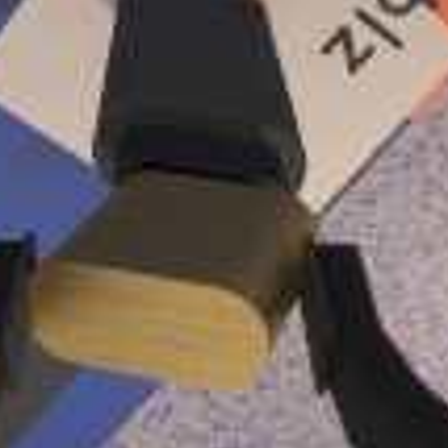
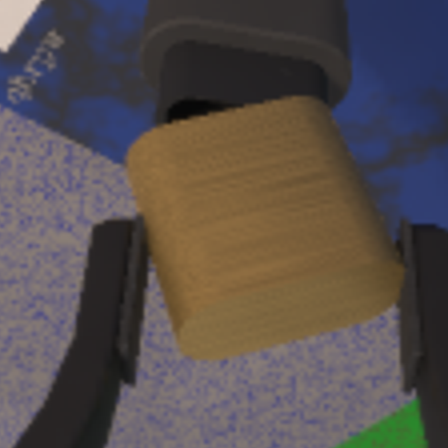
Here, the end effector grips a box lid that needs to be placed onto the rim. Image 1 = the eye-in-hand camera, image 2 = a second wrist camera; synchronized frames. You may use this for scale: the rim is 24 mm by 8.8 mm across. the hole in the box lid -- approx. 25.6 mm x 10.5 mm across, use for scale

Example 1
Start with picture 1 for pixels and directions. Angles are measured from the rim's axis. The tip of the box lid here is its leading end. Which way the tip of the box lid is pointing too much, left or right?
It points too much to the right.
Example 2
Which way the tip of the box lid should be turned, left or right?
It should be turned to the left.
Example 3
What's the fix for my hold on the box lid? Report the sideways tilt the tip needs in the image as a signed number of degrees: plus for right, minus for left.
-18°
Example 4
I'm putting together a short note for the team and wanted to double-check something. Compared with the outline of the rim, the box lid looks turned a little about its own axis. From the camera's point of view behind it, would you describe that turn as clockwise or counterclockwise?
Counterclockwise
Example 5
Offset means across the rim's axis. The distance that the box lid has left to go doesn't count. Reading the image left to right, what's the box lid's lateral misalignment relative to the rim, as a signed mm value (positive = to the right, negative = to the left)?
+1.4 mm
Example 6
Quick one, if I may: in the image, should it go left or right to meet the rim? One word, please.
left
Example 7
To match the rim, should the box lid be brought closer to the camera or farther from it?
Closer
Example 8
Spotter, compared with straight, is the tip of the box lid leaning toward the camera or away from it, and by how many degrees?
Away from the camera, 5°
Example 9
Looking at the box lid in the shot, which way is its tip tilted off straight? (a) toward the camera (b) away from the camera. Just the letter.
b
